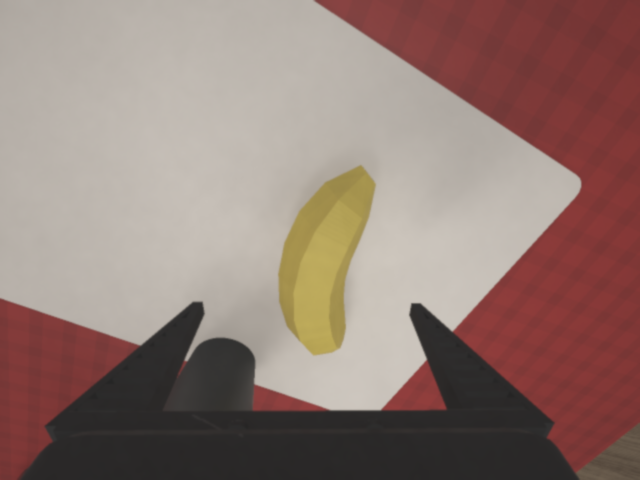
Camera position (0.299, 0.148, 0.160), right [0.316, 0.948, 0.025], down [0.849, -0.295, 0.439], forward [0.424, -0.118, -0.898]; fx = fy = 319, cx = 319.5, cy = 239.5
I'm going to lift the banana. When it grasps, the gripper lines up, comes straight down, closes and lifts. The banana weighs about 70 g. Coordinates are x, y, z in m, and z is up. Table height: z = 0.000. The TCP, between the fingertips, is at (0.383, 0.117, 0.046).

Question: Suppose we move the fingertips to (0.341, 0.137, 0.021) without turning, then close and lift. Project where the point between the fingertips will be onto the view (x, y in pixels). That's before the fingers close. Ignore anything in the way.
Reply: (318, 191)

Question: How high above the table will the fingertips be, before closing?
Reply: 0.021 m

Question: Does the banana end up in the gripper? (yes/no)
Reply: no

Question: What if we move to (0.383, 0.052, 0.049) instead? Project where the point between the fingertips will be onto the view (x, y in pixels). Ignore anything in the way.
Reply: (174, 349)
